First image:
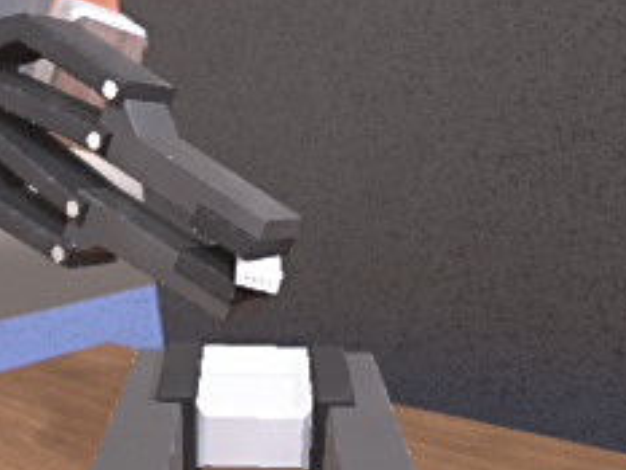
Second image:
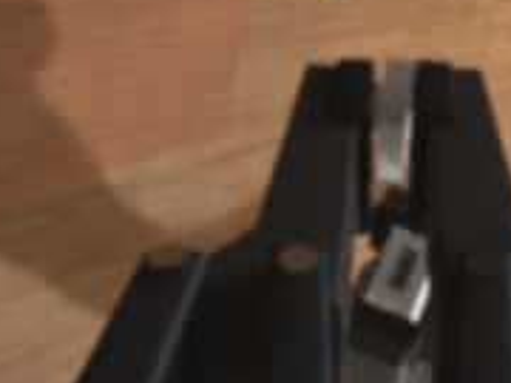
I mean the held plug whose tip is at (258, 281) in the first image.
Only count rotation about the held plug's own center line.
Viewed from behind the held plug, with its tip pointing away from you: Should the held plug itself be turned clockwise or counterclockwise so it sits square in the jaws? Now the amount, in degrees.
7° counterclockwise

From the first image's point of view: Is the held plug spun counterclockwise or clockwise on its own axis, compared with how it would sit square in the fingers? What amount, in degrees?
7° counterclockwise
